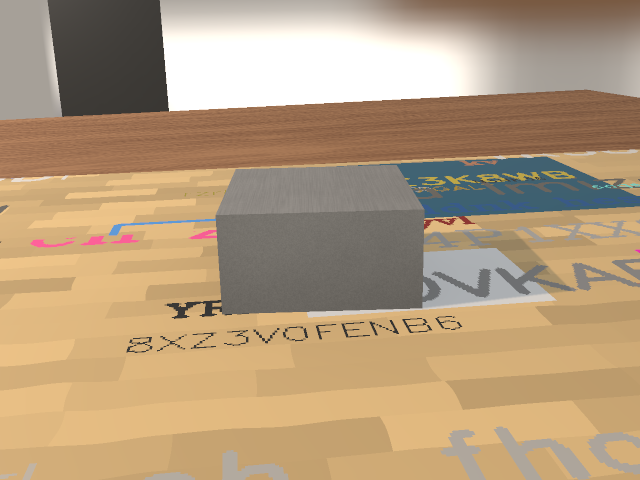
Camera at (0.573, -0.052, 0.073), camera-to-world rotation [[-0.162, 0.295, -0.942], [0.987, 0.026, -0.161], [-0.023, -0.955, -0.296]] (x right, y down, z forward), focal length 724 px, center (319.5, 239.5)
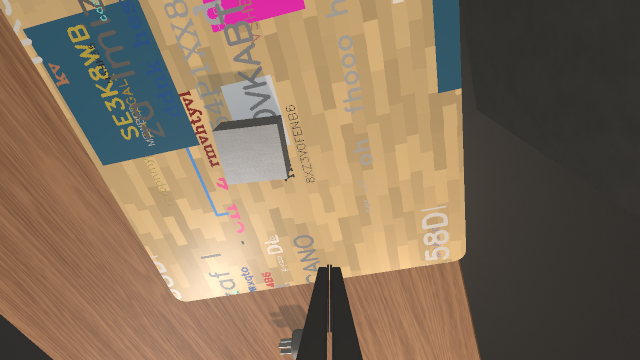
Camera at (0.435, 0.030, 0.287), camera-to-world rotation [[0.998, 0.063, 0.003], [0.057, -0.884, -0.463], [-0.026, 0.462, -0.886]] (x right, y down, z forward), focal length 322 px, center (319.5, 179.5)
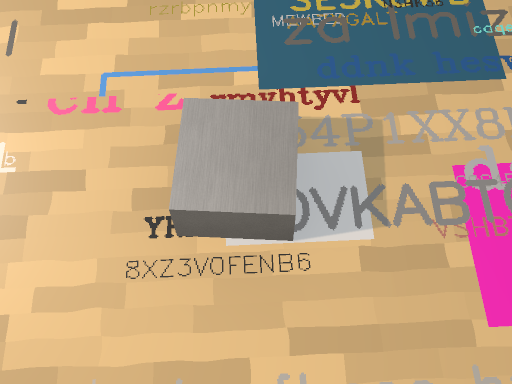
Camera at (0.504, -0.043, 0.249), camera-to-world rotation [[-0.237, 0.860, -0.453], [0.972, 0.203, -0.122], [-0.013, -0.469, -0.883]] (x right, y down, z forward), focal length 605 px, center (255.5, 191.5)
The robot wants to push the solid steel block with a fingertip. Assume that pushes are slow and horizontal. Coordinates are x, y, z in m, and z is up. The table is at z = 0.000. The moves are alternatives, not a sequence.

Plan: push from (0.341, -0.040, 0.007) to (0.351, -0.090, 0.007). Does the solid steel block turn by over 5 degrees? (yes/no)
yes

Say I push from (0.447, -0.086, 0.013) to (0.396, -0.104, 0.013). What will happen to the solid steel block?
It slides, and turns clockwise by about 15° (seen from above).

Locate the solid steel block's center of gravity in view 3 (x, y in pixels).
(238, 168)

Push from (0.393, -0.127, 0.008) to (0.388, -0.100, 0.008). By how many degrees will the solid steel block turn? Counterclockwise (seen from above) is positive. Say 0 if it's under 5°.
11

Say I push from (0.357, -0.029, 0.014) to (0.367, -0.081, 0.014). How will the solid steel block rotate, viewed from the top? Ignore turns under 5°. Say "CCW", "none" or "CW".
CCW

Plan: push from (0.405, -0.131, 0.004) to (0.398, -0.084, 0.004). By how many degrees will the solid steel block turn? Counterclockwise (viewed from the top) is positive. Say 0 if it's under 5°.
38
